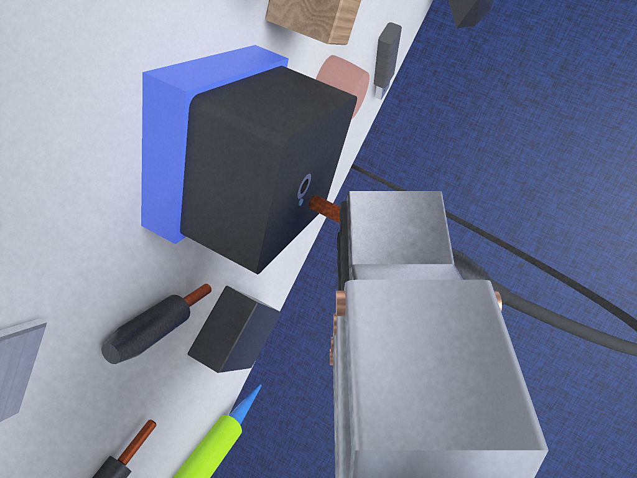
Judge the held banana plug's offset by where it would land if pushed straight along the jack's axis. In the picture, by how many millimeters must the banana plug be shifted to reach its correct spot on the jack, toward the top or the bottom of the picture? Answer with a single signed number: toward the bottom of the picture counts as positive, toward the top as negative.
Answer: -2.7 mm
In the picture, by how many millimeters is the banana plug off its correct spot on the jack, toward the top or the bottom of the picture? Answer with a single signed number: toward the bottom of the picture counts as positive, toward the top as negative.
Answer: +2.7 mm
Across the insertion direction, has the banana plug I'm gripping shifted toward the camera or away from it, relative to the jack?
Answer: It has shifted away from the camera.
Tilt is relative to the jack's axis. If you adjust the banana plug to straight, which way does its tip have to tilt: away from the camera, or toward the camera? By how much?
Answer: Toward the camera, 2 degrees
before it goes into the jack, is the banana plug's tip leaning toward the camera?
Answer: no
